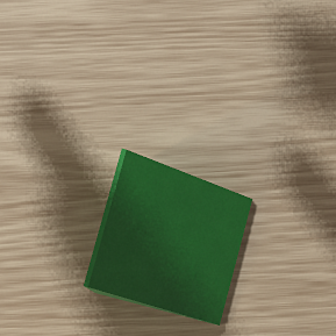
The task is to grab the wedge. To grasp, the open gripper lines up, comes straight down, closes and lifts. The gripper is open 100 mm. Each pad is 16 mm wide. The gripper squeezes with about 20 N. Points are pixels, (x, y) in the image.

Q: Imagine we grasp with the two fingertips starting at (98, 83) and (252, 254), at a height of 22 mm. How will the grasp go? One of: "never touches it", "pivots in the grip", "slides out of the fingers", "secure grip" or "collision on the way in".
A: slides out of the fingers
